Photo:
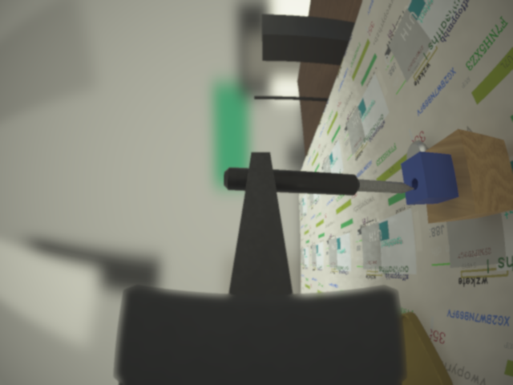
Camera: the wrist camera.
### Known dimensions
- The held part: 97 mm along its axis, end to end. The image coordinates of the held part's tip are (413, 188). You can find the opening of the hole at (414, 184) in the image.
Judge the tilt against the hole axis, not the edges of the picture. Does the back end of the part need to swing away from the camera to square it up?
Yes
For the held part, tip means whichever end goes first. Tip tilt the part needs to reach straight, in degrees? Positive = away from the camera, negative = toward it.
-4°
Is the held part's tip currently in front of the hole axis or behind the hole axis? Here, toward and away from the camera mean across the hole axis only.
In front
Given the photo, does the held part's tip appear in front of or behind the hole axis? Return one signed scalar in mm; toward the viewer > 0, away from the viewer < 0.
10.8
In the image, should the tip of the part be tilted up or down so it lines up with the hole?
up
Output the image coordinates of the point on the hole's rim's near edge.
(417, 184)
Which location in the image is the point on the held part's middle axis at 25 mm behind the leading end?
(376, 186)
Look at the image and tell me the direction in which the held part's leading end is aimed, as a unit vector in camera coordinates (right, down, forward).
[1.00, 0.05, 0.04]
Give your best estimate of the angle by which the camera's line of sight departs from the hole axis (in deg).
52 deg
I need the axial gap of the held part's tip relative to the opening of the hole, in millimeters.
9.0 mm
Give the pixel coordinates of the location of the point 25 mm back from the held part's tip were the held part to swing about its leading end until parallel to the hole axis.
(374, 188)
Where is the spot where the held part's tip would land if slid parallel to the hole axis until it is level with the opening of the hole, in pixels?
(425, 188)
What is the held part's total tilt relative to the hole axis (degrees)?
5 deg
